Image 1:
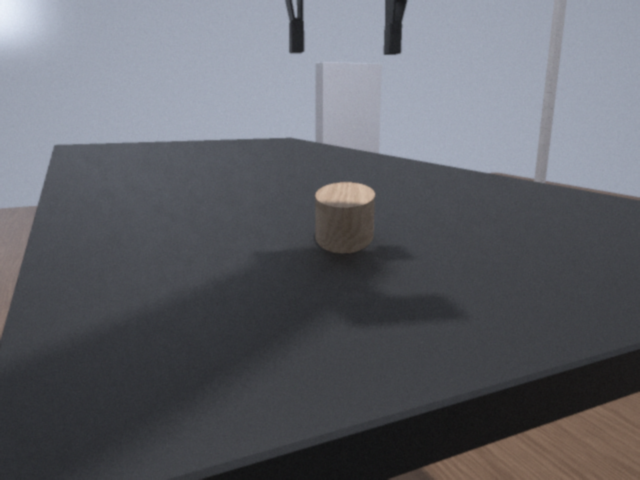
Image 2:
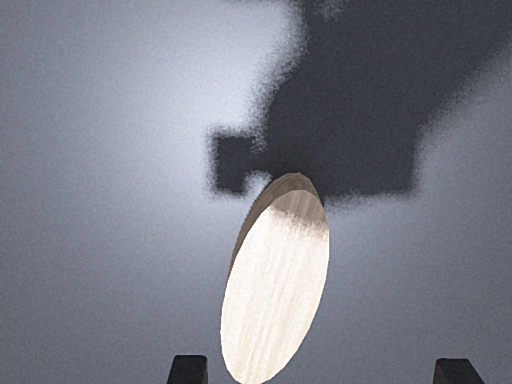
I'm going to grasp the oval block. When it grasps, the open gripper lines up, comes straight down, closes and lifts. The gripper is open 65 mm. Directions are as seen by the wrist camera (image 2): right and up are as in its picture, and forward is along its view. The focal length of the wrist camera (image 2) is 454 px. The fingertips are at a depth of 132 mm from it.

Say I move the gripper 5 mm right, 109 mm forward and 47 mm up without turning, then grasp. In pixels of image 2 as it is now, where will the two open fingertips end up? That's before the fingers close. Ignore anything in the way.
(238, 205) and (361, 207)

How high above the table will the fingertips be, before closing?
34 mm

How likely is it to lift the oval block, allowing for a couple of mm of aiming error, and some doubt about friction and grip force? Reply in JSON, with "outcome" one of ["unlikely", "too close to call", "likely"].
{"outcome": "too close to call"}

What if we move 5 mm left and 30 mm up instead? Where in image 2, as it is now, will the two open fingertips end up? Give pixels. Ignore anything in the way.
(191, 277) and (414, 280)

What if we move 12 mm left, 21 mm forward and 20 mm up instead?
(180, 293) and (372, 295)
